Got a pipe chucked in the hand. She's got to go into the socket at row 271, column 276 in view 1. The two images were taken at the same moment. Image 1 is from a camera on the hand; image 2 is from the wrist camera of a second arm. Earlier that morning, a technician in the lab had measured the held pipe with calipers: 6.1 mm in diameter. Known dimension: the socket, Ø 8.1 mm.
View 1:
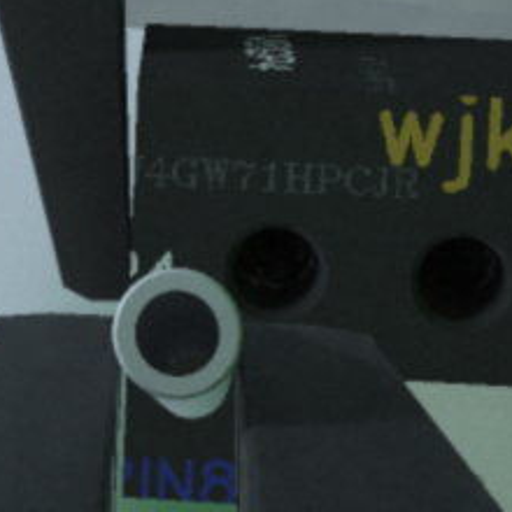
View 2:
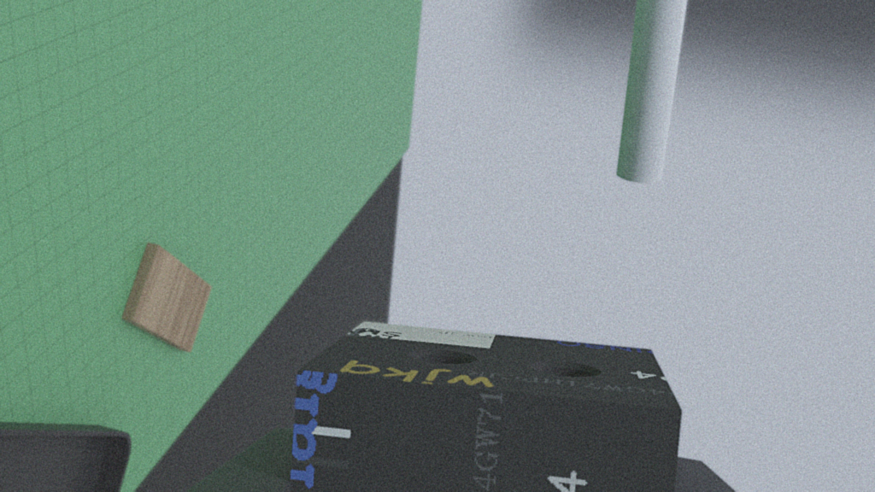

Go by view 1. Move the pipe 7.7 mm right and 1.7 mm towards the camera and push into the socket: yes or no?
No. Tilt the pipe's tail end 18.5° away from the camera, pivoting on its tip. Then make that move, and guide it straight in.
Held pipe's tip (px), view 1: [191, 379]
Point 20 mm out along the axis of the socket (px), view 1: [282, 333]
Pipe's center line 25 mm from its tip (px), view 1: [188, 371]
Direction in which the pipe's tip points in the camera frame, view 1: [0.08, 0.22, 0.97]
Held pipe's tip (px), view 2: [638, 175]
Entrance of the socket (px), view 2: [566, 368]
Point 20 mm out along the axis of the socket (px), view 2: [578, 222]
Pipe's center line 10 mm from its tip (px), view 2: [648, 103]
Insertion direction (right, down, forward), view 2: [-0.07, 0.99, 0.08]
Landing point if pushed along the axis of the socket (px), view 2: [621, 370]
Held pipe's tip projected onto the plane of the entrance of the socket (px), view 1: [193, 292]

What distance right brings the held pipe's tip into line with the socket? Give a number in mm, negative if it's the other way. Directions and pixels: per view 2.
-7.4

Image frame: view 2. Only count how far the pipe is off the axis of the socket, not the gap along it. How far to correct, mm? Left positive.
7.4 mm

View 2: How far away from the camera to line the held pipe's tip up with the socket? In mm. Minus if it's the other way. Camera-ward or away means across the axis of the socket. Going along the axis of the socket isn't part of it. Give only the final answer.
-2.7

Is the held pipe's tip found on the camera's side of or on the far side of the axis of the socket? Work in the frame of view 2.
Far side
